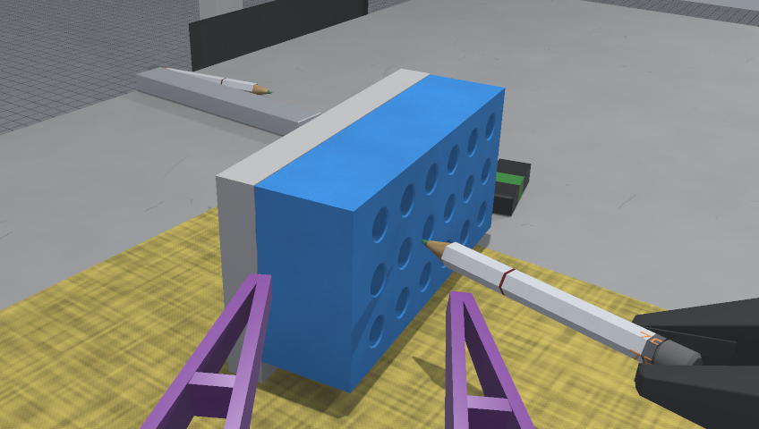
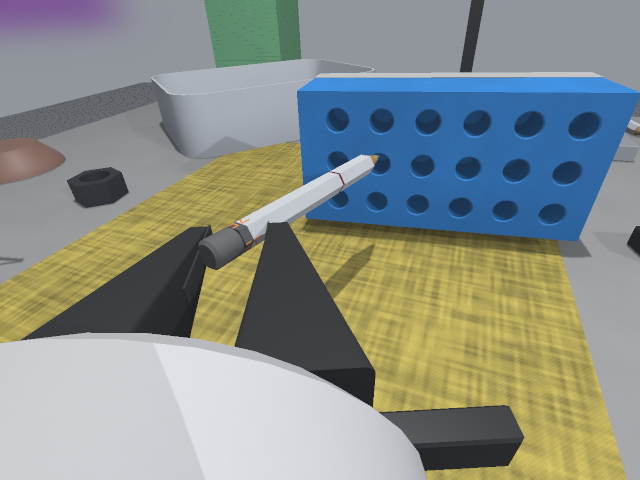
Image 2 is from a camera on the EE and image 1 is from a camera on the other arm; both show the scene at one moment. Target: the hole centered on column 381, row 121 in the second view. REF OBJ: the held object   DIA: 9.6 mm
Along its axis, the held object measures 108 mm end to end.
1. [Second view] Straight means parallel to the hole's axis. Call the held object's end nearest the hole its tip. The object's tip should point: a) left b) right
a

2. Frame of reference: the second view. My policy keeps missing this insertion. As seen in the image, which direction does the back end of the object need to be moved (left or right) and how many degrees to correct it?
Right, 21 degrees

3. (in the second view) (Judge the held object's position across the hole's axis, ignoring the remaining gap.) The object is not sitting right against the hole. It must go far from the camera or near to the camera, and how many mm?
Near to the camera, by 15 mm.

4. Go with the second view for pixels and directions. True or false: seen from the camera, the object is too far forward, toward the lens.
False
